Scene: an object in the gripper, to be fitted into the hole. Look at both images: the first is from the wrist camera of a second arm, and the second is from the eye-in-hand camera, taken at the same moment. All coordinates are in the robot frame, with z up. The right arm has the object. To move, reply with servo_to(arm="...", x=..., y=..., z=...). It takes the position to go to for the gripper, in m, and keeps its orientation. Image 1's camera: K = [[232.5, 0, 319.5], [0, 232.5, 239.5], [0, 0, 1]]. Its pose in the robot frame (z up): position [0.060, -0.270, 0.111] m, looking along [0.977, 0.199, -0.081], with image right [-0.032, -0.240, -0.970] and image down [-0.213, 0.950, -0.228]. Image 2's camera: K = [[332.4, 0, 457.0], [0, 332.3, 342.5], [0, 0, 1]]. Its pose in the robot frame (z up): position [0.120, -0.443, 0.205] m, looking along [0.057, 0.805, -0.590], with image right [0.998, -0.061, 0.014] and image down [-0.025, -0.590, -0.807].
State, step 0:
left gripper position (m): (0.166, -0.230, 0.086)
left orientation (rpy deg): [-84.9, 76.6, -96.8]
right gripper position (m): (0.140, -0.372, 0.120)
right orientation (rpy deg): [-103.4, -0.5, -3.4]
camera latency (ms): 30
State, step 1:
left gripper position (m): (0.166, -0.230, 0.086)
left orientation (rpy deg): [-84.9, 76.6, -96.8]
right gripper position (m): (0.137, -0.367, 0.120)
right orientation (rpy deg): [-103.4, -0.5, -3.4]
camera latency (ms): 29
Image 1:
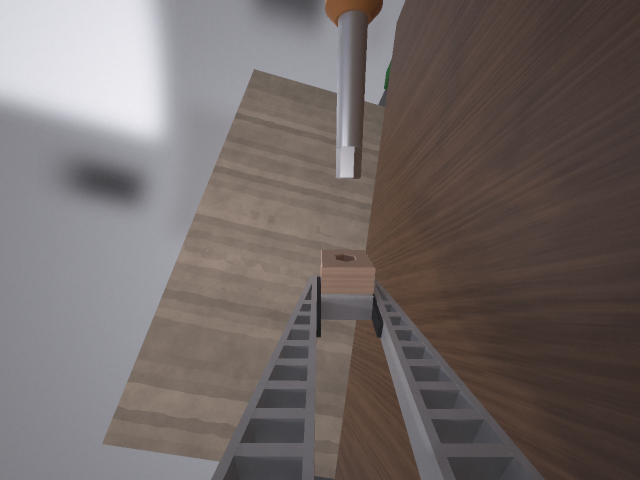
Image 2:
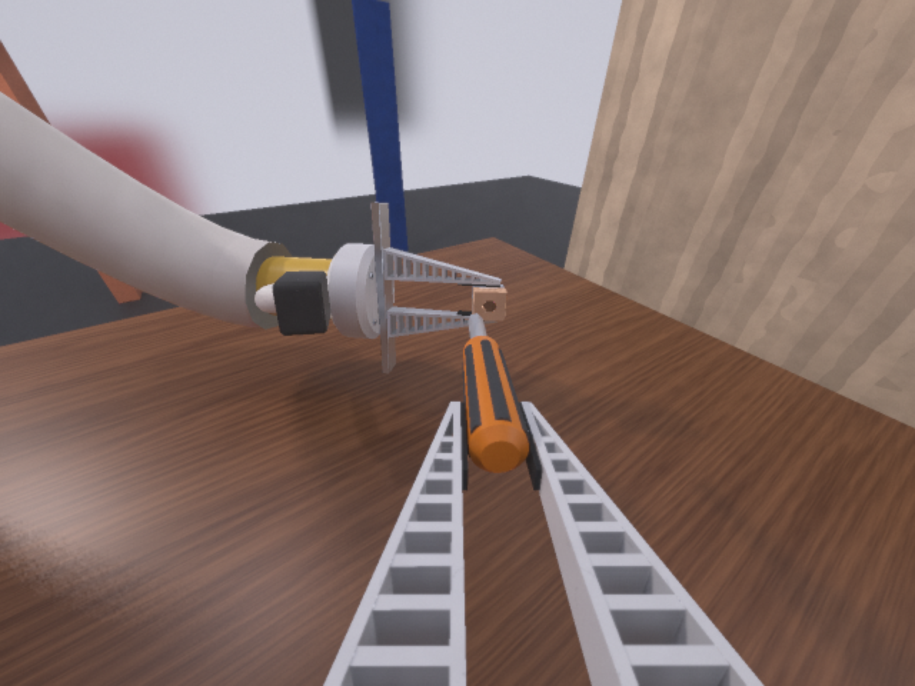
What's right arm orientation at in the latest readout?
[-103.4, -0.5, -3.4]
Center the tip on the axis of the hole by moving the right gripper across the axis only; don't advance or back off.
servo_to(arm="right", x=0.149, y=-0.368, z=0.118)
